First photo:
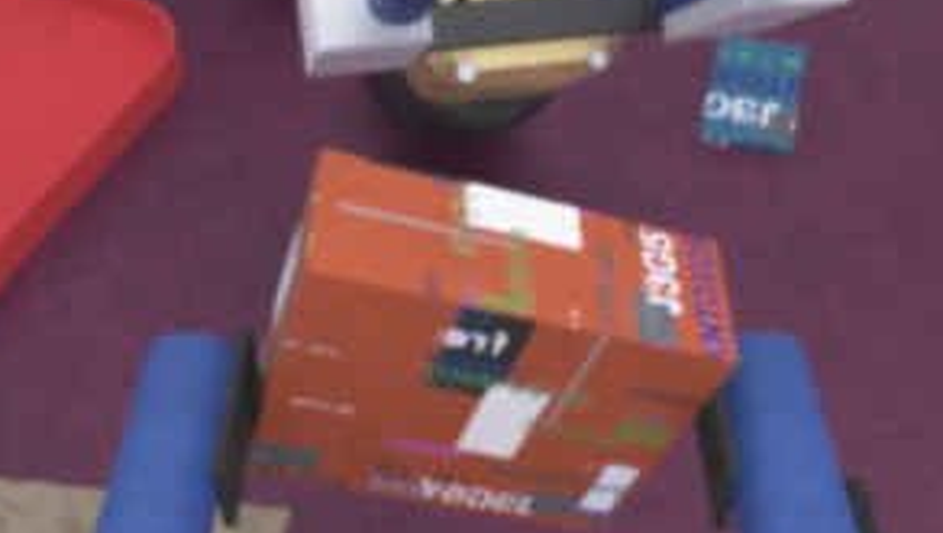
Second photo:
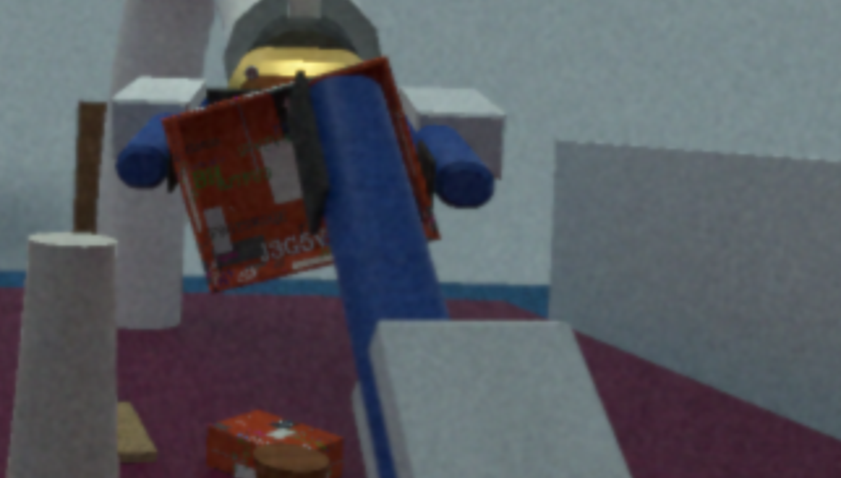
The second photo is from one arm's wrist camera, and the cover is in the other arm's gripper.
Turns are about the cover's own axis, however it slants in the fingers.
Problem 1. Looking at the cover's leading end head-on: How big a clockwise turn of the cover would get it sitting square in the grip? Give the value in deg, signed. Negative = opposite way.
18
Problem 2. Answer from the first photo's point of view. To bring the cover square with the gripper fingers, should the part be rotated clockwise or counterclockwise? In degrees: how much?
18° counterclockwise
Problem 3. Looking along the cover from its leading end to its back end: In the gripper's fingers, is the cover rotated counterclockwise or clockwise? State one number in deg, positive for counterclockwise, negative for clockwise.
18
